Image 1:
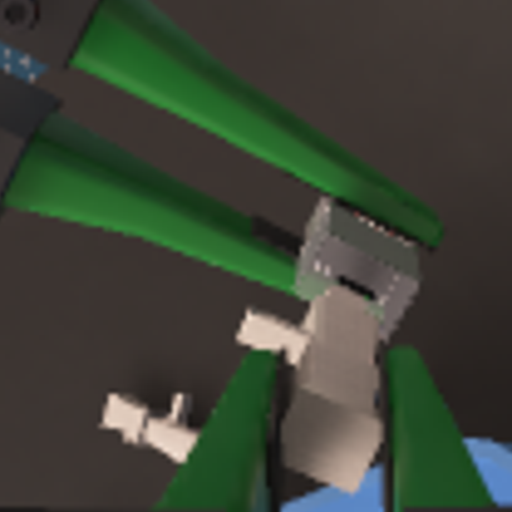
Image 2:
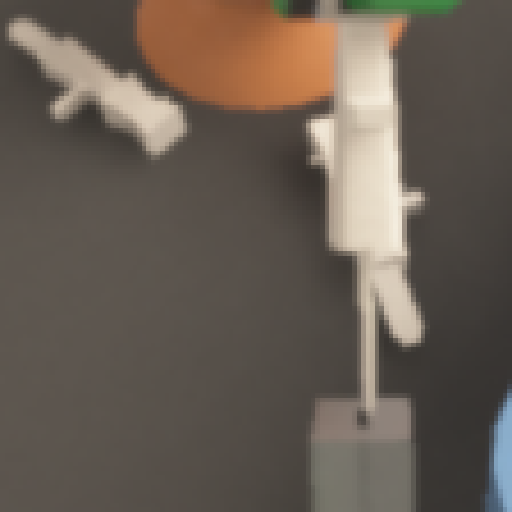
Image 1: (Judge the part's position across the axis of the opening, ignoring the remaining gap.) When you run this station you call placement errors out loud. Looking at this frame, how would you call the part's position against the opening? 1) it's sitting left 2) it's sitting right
1

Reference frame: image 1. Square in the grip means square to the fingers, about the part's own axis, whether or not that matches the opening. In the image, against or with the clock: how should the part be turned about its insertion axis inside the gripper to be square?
against the clock

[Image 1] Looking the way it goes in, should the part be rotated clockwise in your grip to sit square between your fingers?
No

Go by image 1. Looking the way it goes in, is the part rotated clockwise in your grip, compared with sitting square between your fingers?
Yes
